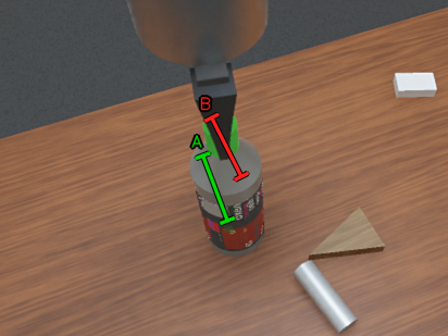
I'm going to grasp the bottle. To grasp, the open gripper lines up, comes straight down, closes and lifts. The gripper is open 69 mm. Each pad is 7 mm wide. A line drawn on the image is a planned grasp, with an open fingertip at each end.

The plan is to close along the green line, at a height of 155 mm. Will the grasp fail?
Yes
